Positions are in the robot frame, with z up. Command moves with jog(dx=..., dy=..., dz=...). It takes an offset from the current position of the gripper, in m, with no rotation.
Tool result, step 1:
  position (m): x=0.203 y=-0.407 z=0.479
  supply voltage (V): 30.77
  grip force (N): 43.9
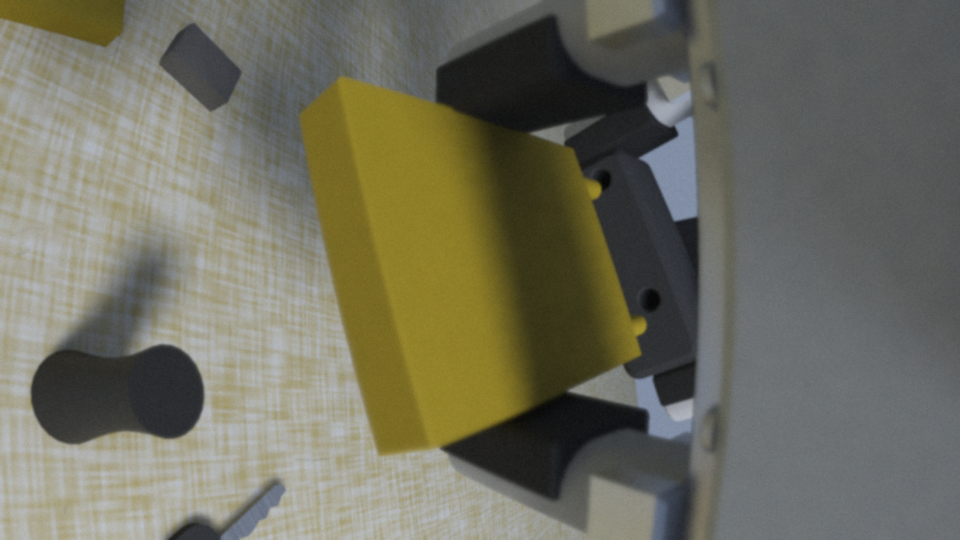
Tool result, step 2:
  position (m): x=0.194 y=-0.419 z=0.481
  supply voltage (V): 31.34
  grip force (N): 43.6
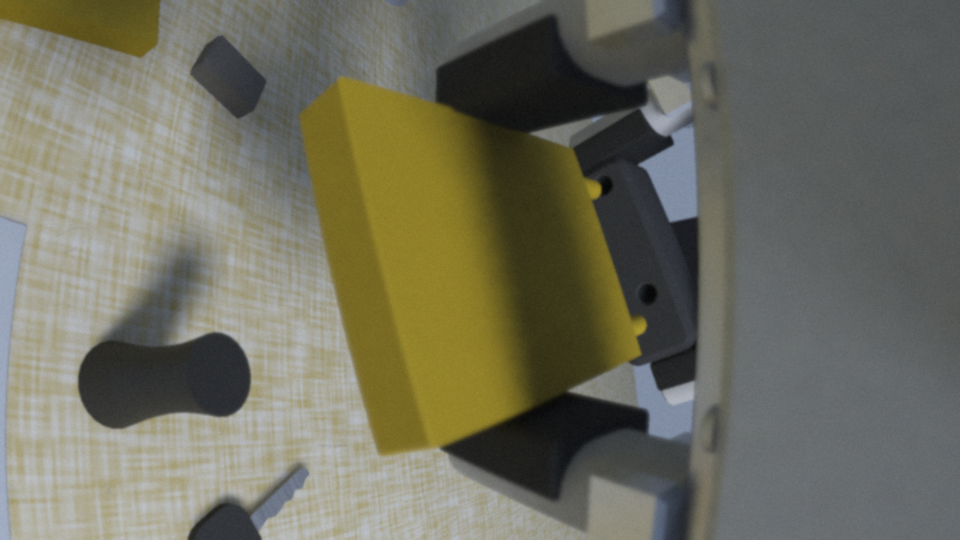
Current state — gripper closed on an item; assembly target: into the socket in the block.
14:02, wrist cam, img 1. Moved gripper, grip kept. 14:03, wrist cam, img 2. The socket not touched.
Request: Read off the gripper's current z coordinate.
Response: 0.481 m
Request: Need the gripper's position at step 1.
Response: x=0.203 y=-0.407 z=0.479
